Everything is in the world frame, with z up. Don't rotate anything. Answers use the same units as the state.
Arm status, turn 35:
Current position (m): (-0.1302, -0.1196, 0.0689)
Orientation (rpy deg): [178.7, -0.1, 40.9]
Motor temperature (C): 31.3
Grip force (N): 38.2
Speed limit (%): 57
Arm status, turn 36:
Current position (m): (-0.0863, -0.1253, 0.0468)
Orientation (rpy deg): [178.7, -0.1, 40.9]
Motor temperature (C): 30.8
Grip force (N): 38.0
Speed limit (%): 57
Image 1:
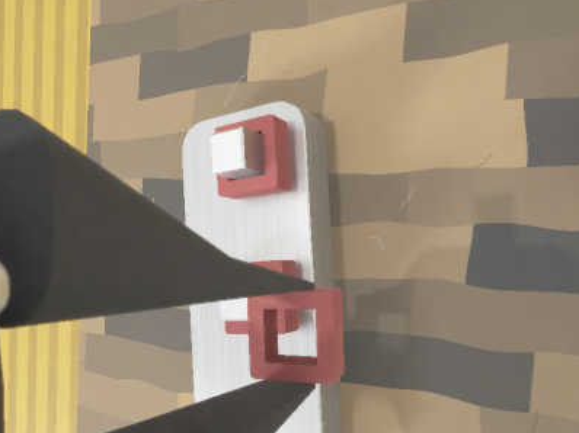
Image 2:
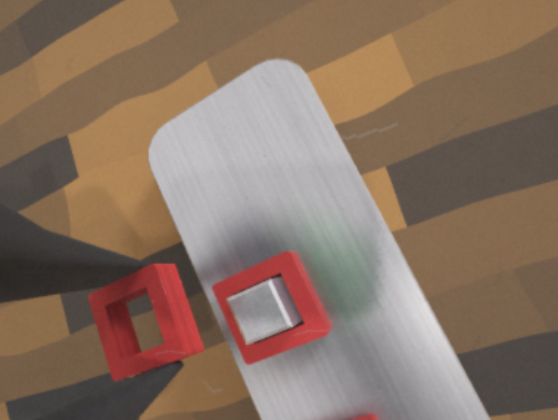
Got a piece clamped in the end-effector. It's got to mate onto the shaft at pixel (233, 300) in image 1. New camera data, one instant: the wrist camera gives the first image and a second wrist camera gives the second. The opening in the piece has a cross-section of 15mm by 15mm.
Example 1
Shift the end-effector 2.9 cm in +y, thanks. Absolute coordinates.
(-0.0863, -0.0963, 0.0468)
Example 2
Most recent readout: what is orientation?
[178.7, -0.1, 40.9]
